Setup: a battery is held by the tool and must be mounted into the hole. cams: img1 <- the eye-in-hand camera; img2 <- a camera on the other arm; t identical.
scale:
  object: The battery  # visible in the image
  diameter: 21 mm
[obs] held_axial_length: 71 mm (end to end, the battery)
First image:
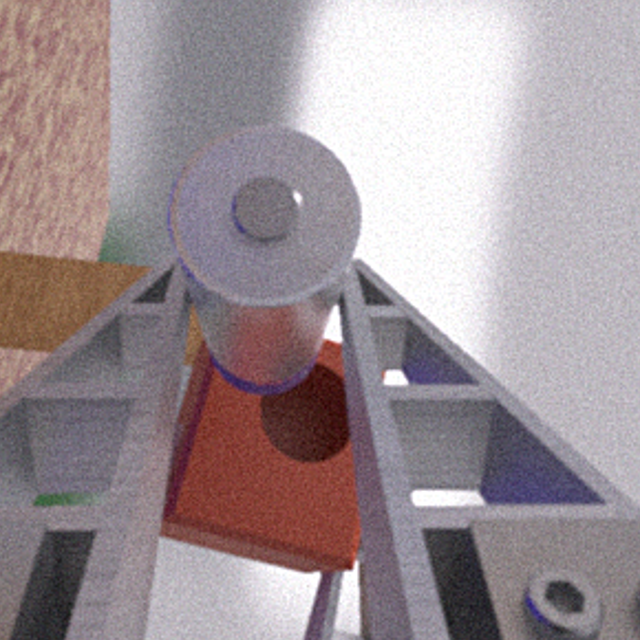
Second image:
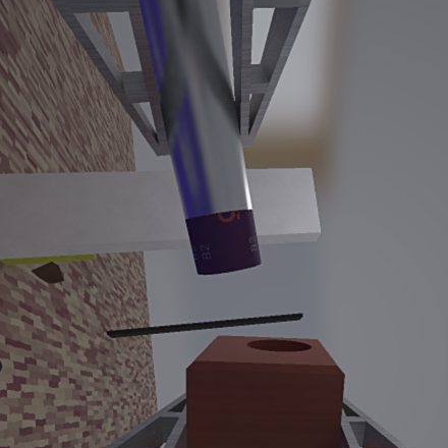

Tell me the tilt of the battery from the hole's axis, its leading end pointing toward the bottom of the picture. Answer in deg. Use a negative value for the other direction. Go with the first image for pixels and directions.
-5
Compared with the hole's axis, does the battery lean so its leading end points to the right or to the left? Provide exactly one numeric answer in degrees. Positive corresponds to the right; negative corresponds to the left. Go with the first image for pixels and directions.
13
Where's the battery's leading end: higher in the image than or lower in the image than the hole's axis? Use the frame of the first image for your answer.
higher
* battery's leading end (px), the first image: (264, 339)
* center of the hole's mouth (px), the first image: (308, 410)
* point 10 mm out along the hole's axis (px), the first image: (322, 401)
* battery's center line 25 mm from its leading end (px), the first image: (264, 308)
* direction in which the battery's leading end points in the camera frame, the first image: [-0.05, 0.38, 0.92]
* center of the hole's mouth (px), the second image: (279, 345)
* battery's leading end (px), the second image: (229, 269)
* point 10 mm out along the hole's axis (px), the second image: (280, 314)
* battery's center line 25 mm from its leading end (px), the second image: (213, 185)
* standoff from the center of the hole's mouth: 23.7 mm
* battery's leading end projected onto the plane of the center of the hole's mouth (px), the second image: (229, 340)
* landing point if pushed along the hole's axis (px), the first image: (239, 368)
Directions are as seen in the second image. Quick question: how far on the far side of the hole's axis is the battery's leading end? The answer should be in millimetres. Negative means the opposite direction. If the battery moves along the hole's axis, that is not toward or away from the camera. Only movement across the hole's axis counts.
5.3
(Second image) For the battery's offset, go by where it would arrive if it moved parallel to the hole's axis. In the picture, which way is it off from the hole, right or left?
left
